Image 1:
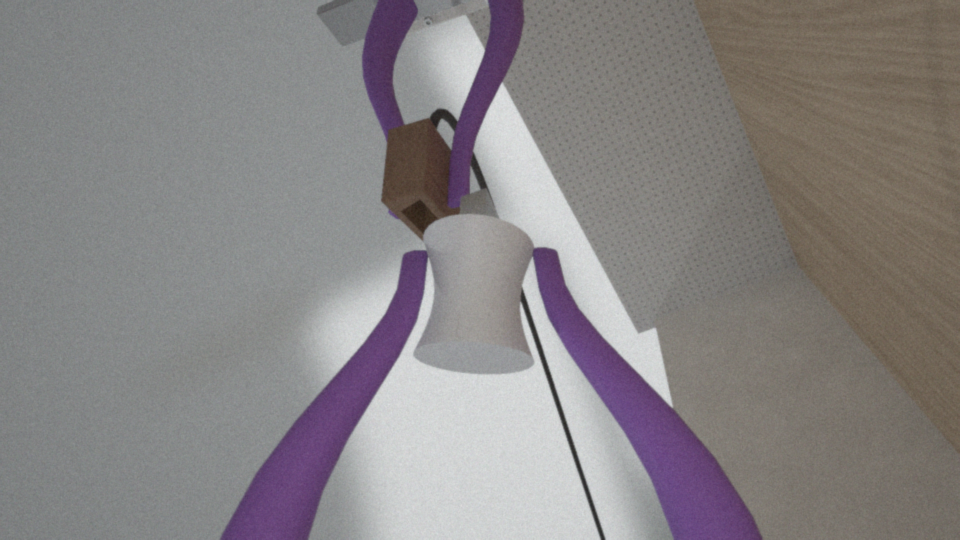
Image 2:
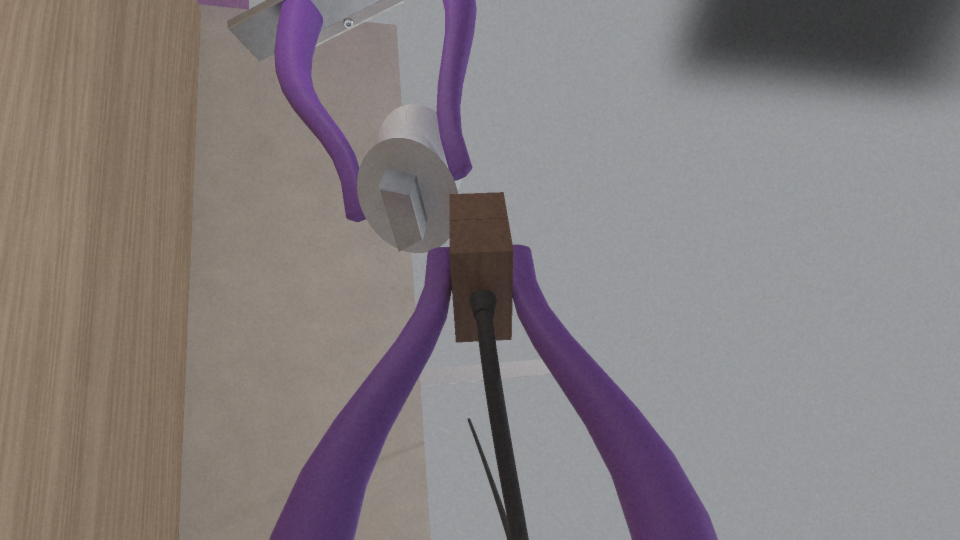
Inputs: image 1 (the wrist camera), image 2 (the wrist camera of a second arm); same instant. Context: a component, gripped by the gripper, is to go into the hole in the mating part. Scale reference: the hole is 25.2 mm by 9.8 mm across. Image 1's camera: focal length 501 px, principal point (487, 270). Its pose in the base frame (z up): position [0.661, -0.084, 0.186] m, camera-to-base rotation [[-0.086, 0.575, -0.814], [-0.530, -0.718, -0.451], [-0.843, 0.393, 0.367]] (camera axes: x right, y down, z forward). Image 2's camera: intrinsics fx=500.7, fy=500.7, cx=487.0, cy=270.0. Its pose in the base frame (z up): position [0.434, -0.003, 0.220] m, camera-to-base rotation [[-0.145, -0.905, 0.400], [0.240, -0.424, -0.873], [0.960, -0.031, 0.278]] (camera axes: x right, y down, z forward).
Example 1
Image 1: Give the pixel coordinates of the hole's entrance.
(424, 220)
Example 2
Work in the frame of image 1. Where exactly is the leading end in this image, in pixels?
(481, 207)
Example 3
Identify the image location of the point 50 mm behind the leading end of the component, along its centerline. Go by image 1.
(474, 359)
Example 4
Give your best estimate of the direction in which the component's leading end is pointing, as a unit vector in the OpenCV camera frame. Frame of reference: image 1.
[0.03, -0.92, 0.38]
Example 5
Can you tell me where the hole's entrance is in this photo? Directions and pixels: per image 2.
(477, 236)
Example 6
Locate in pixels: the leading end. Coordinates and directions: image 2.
(402, 220)
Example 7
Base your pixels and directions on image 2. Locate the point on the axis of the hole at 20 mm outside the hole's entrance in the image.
(475, 205)
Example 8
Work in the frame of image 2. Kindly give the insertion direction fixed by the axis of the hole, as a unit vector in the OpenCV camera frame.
[0.06, 0.61, -0.79]
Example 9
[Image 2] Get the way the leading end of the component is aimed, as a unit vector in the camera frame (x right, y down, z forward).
[-0.01, 0.57, -0.82]
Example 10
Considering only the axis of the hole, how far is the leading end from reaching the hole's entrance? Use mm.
3.5 mm
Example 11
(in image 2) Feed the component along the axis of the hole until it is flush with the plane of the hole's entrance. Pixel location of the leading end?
(401, 225)
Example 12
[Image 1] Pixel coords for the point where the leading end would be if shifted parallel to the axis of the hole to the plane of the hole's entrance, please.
(481, 198)
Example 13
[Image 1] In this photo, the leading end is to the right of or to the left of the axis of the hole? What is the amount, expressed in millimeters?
right, 19.0 mm
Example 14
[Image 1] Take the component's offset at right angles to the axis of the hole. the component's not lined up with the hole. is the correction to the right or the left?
to the left
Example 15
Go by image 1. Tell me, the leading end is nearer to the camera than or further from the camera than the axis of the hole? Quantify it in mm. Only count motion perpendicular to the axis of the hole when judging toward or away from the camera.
nearer, 15.0 mm
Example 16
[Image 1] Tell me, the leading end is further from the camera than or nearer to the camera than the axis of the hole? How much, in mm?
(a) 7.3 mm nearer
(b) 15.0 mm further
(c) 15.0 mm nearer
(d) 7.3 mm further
c
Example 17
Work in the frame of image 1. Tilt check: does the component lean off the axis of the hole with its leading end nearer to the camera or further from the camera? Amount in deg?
nearer, 4°
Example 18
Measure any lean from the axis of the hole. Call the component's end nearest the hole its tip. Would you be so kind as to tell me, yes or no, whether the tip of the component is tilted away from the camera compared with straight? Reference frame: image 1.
No
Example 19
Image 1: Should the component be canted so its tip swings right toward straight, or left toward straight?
Left
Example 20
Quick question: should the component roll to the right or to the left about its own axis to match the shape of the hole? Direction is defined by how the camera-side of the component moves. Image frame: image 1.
left
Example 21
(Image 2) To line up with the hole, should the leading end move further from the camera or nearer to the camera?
further
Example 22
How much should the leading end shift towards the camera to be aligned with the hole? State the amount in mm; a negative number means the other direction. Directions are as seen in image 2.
-2.8
